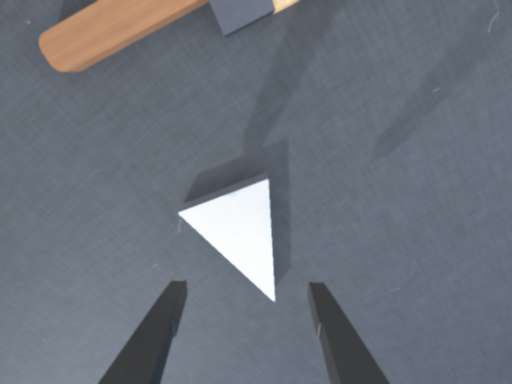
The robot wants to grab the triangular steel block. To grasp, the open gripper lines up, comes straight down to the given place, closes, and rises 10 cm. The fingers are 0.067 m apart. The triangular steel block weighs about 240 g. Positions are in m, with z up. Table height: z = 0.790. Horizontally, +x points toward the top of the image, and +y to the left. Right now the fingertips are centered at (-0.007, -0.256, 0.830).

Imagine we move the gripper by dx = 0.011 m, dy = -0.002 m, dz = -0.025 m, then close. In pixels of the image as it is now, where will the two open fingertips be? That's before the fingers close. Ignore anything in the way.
(196, 244) and (304, 246)

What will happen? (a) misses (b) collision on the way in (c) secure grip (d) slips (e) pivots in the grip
a
